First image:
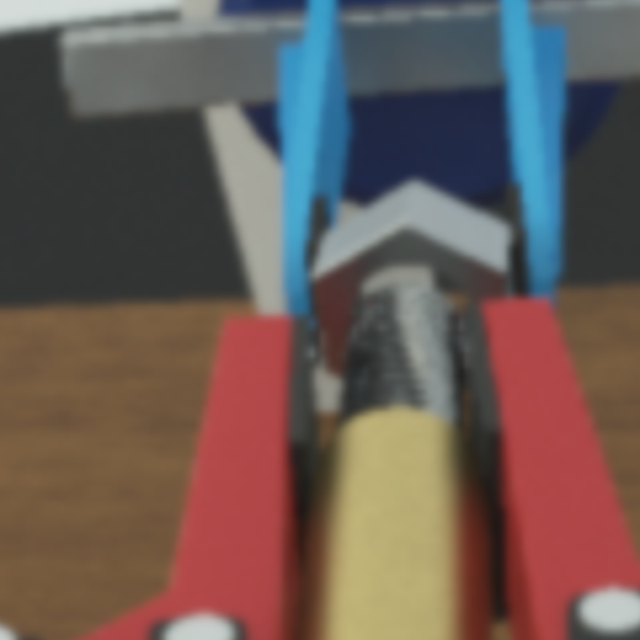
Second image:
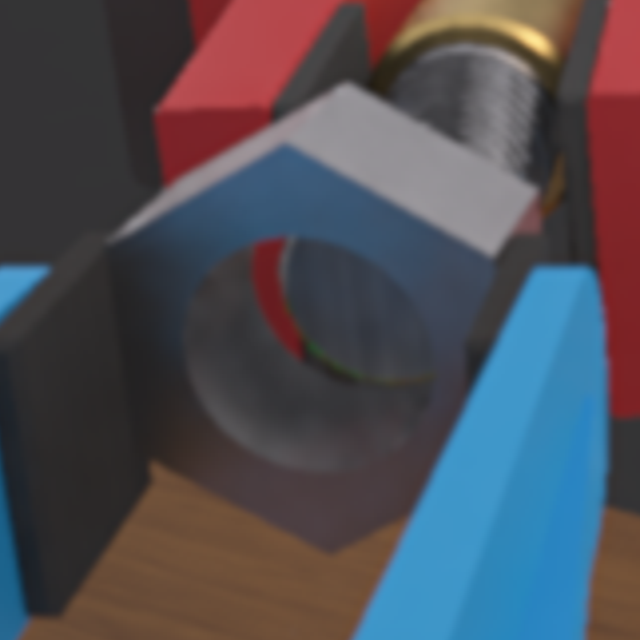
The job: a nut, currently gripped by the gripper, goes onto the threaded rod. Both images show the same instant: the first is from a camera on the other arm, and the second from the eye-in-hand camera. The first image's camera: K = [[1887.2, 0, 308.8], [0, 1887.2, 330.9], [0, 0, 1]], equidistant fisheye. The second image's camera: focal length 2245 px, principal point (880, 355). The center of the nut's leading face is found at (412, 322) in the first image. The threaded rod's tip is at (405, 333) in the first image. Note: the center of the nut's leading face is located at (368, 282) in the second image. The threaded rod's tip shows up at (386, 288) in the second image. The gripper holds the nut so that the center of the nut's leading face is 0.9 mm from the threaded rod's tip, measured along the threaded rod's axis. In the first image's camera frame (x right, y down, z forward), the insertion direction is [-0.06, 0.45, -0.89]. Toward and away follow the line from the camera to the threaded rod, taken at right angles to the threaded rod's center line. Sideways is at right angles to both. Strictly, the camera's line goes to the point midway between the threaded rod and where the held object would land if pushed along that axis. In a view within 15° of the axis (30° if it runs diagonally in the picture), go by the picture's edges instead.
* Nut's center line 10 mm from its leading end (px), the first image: (420, 279)
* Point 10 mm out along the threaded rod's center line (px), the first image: (407, 290)
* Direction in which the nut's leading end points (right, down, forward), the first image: [-0.14, 0.46, -0.88]
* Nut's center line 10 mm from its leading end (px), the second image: (310, 355)
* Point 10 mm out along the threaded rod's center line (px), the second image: (345, 362)
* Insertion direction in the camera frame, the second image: [0.00, -0.40, 0.92]
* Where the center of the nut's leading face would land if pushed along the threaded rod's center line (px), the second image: (371, 276)
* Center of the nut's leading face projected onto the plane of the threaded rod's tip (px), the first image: (412, 326)

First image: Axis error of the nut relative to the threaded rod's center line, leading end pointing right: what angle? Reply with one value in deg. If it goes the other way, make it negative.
-4

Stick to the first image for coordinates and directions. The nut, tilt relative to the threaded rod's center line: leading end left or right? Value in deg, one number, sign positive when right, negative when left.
-4

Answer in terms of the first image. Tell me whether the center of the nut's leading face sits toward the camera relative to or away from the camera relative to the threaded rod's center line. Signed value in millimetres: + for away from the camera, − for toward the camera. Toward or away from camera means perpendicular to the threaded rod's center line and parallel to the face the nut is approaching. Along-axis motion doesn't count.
-1

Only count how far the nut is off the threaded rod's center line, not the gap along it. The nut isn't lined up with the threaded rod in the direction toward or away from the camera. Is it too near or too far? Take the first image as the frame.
Too near

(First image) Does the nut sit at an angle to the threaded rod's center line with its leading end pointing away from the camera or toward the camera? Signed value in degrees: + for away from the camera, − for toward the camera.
1
